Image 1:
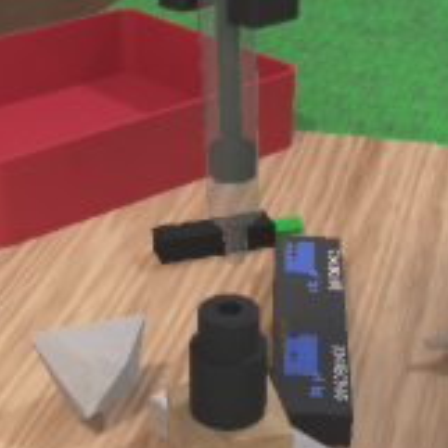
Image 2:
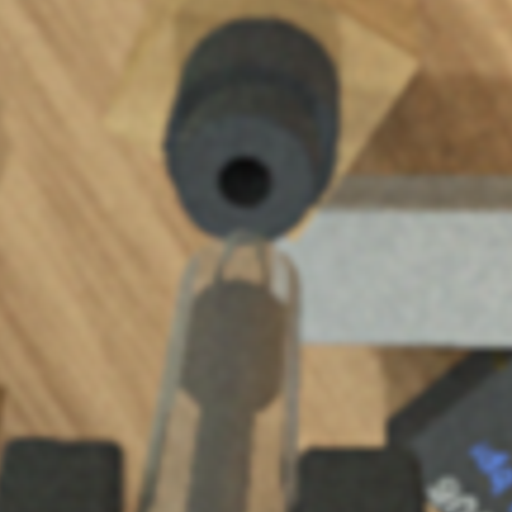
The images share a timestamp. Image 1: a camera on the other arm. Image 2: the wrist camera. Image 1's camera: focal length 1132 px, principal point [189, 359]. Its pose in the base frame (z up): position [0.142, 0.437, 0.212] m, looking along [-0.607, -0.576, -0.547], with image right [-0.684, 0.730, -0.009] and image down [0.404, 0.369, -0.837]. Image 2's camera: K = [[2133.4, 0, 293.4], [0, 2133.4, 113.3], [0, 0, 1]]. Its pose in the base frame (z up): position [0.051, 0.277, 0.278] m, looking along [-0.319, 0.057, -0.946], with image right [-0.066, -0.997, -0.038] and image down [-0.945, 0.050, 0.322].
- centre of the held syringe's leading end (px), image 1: [236, 260]
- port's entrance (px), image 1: [229, 308]
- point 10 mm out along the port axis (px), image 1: [229, 269]
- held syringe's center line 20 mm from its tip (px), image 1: [232, 177]
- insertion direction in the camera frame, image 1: [0.01, 0.84, 0.55]
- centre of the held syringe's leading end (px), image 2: [245, 249]
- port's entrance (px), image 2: [245, 182]
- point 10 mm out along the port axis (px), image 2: [238, 219]
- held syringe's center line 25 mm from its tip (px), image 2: [233, 353]
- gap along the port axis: 10.8 mm
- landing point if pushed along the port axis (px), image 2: [252, 207]
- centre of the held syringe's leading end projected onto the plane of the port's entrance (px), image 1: [235, 303]
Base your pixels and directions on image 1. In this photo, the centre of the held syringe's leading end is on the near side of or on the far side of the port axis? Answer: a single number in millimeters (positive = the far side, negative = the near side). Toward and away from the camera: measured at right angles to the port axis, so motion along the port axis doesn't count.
2.3
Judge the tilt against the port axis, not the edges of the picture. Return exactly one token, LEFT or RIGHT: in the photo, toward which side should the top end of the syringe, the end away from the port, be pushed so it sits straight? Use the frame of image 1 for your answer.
RIGHT
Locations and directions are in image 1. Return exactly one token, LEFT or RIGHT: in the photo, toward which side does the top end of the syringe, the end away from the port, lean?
LEFT
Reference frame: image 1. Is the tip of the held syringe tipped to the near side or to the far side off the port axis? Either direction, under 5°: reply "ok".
ok
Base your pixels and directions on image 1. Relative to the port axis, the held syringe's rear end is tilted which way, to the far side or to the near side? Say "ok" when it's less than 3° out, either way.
ok
